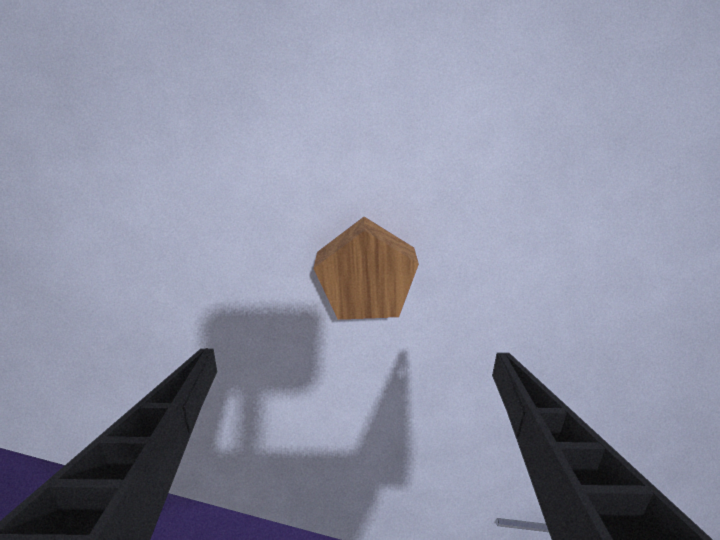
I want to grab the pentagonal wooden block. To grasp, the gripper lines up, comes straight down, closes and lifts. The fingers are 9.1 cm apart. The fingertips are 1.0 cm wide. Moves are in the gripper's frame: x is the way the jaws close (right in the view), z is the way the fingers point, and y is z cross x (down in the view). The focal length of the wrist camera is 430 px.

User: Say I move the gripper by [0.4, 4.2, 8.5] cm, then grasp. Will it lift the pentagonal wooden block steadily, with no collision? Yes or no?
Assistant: No

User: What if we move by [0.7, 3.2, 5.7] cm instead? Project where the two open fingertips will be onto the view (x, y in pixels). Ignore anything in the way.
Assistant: [276, 336] and [465, 339]

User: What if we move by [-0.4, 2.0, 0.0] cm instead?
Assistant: [212, 406] and [474, 409]

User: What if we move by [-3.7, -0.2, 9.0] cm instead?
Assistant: [195, 243] and [373, 245]

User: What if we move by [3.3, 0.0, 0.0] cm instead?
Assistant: [318, 361] and [595, 365]

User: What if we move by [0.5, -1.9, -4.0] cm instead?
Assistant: [172, 407] and [580, 413]

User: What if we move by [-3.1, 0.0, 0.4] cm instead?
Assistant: [125, 351] and [398, 355]

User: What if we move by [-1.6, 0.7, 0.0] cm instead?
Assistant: [171, 375] and [444, 379]

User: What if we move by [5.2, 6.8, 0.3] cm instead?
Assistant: [369, 491] and [593, 494]
